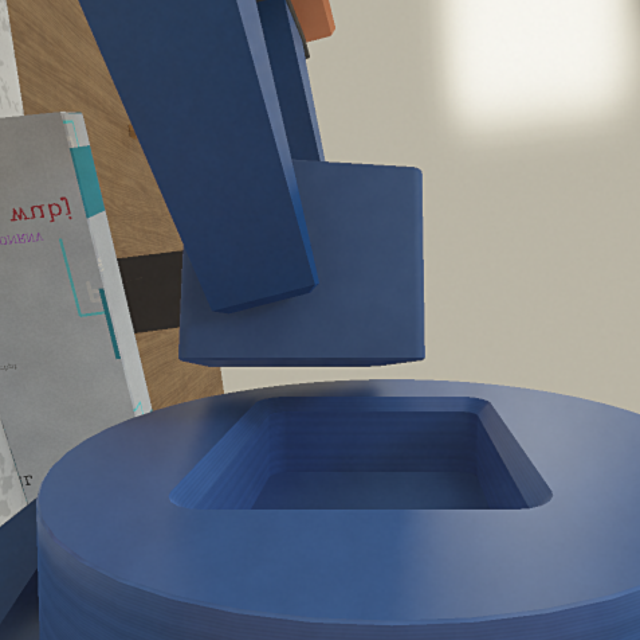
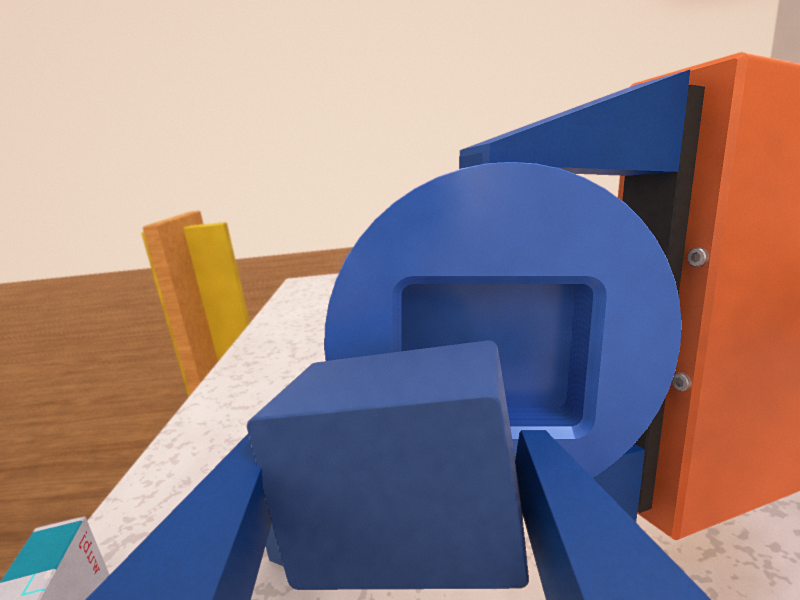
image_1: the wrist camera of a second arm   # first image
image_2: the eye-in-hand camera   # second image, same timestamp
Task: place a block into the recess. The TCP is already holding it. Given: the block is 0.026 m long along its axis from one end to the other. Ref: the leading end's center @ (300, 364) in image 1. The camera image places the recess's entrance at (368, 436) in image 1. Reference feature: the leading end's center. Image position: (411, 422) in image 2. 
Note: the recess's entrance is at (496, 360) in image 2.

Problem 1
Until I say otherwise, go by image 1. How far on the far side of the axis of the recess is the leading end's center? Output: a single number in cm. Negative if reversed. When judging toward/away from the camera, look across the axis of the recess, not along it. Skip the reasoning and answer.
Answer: 1.95
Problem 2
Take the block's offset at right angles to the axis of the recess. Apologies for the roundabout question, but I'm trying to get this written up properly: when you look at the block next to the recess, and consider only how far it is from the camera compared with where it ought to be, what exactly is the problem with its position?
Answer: It's too far from the camera
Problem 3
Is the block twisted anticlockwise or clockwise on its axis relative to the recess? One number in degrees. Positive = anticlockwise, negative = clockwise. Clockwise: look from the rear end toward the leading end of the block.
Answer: 11
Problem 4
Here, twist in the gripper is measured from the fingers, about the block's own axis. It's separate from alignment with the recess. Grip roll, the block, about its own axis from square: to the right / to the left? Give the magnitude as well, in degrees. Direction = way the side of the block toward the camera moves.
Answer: 11° right
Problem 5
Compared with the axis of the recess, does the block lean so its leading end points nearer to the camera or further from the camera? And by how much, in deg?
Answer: 11° nearer
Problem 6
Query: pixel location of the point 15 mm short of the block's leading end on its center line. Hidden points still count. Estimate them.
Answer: (301, 270)
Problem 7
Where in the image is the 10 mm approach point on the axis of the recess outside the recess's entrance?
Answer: (368, 358)
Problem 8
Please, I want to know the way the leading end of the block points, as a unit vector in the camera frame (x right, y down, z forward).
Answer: [0.01, 0.99, -0.15]
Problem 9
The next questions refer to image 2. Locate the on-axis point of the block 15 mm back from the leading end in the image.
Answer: (397, 462)
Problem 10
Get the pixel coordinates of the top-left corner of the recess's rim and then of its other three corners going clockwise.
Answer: (401, 285), (598, 285), (585, 430), (401, 430)
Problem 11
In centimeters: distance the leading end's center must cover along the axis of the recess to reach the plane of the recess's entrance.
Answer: 0.60 cm
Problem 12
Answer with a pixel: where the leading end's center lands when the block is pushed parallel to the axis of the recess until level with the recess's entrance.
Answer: (410, 410)
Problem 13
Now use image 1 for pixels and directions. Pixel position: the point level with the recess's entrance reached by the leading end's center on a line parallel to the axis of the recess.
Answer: (300, 402)
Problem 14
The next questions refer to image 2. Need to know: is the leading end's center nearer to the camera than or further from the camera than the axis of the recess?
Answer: Further
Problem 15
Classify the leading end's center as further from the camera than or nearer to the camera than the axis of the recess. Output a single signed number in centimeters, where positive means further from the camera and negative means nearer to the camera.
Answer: 0.54
